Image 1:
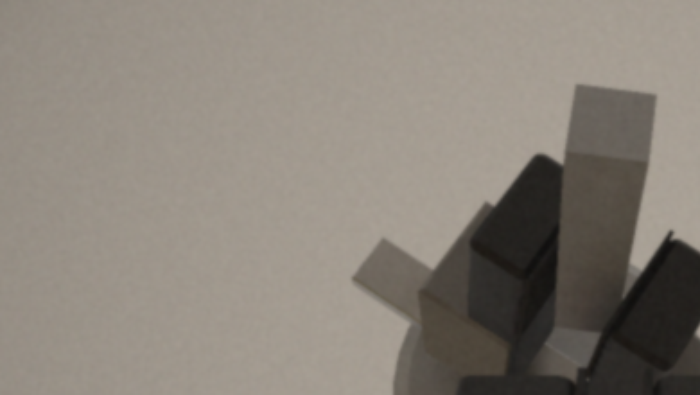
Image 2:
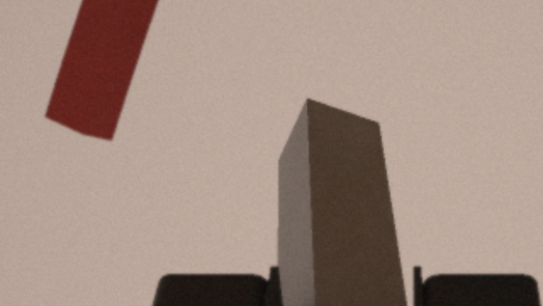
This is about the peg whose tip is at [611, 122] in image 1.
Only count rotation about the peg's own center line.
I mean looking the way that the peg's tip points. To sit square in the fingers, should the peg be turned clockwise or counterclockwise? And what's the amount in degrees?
counterclockwise, 25°

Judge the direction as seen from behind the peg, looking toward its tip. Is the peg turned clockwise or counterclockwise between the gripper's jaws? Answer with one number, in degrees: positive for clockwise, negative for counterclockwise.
25

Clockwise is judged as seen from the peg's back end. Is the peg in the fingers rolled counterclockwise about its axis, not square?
no
